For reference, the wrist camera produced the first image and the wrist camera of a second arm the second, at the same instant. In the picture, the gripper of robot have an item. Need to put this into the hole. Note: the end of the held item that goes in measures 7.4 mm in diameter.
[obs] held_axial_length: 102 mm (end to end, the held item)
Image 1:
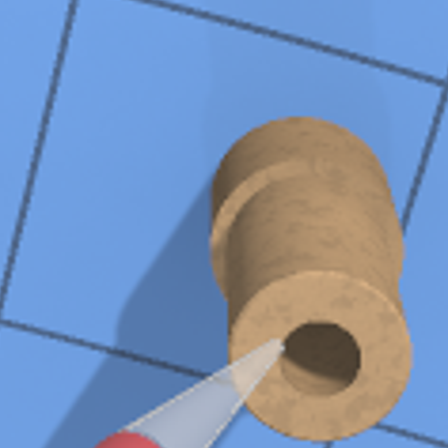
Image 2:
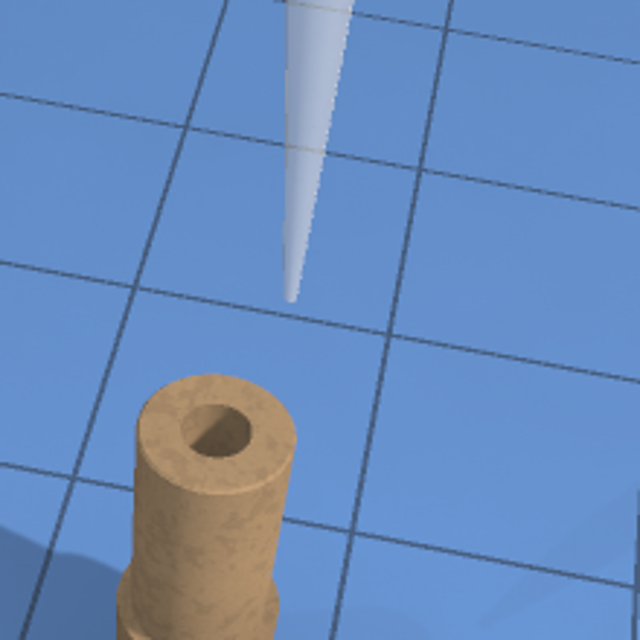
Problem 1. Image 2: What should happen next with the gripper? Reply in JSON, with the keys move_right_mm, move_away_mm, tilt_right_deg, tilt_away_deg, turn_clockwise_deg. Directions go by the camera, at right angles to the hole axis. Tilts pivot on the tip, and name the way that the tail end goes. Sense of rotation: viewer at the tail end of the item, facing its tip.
{"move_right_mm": -6.7, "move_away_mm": -6.6, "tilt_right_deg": 3, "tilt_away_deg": -23, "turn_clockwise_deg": 0}
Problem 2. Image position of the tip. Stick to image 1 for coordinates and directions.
(276, 345)
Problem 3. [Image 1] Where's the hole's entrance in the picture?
(320, 359)
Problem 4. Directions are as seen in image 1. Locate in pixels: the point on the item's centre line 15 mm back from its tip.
(218, 397)
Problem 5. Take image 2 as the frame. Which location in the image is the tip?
(289, 299)
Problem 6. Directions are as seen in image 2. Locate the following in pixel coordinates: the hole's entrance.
(216, 430)
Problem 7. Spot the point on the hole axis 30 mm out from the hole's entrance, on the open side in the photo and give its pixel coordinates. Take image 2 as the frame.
(239, 216)
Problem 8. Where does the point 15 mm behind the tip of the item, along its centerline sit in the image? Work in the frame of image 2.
(304, 156)
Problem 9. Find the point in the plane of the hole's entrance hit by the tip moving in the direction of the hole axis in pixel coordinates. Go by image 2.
(274, 398)
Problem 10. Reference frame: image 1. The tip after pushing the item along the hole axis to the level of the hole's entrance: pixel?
(273, 290)
